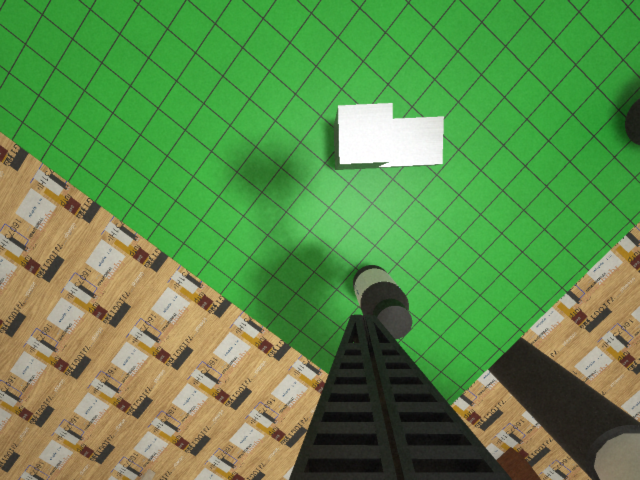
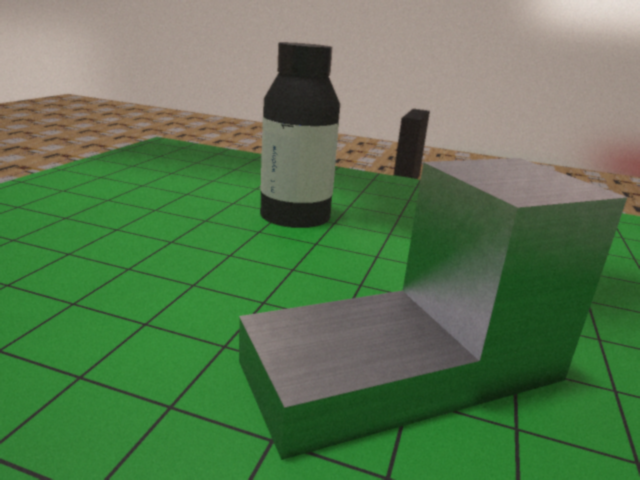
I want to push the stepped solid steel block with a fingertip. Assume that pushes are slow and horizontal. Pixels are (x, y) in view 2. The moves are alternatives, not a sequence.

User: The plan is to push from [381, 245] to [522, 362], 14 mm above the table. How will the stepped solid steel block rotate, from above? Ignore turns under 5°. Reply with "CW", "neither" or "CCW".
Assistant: CW

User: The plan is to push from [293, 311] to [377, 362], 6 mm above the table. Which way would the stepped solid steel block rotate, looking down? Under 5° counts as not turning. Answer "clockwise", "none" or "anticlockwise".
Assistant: anticlockwise
